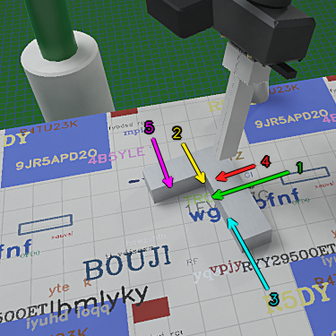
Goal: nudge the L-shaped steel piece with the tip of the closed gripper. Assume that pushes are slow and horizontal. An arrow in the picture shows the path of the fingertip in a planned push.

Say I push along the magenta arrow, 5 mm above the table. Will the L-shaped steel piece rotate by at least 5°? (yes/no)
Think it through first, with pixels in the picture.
The push goes from [153, 139] to [170, 185].
In the picture, it goes mostly down.
The center of mass is at [212, 189].
The push's line passes left of the center of mass.
Pushing down, left of the center of mass, turns it counterclockwise.
Answer: yes
